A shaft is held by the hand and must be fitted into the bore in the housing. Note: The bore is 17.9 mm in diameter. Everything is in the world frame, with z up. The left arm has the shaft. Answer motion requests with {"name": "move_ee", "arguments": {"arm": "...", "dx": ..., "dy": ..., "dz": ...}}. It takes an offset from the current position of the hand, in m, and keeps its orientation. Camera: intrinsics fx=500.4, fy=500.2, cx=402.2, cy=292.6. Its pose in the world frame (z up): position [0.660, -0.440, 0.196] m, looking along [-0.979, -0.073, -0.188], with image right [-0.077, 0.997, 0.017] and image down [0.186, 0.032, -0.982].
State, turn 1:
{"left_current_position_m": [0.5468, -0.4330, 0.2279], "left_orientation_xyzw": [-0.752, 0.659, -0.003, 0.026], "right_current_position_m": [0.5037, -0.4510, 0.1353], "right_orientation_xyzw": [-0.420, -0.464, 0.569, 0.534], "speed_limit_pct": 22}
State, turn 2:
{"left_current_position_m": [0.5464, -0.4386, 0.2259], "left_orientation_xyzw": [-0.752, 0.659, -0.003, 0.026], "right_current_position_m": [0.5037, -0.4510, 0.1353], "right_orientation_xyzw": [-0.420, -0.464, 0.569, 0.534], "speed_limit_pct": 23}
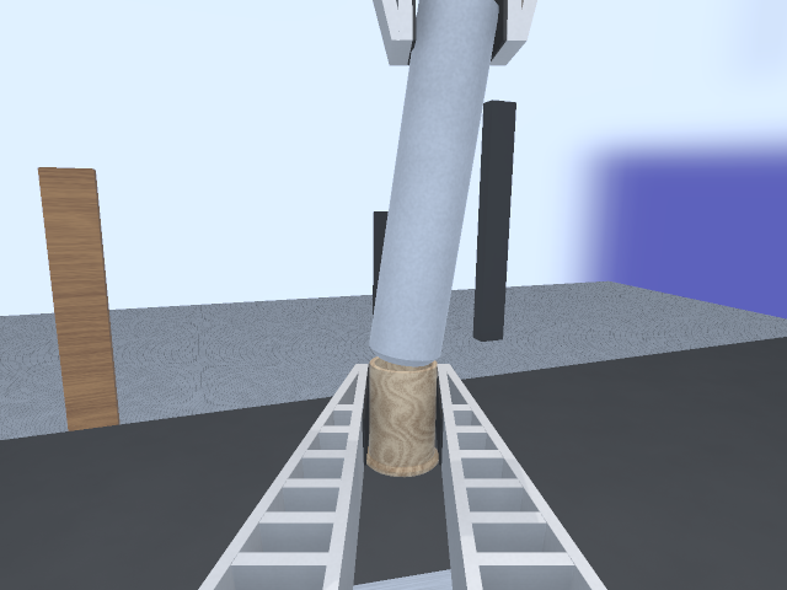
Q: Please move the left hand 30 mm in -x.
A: {"name": "move_ee", "arguments": {"arm": "left", "dx": -0.0300, "dy": 0.0000, "dz": 0.0000}}
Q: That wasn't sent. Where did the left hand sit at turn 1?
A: [0.5468, -0.4330, 0.2279]
